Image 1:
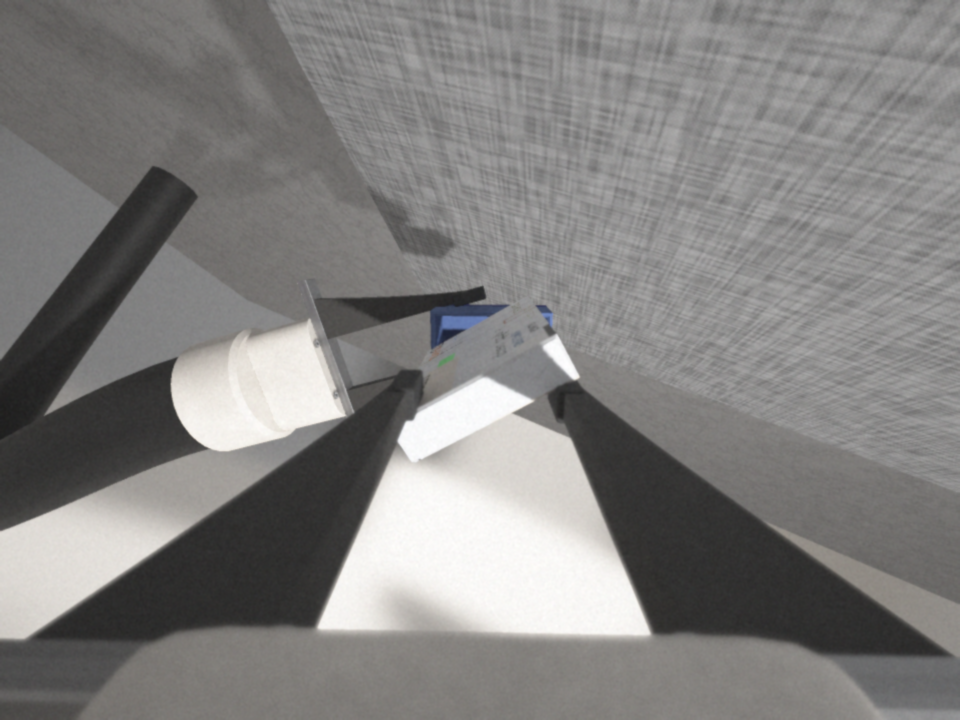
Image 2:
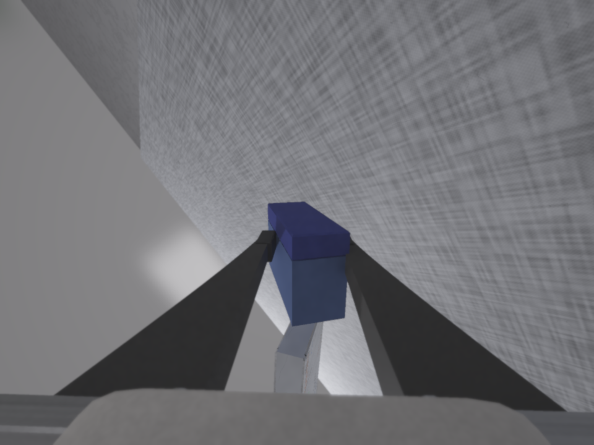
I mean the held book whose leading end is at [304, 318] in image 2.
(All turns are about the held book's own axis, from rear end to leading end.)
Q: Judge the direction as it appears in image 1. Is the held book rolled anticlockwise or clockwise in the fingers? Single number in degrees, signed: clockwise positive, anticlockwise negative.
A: -30
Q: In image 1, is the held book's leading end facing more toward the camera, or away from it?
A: Away
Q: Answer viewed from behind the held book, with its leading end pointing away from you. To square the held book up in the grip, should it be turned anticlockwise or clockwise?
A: Clockwise
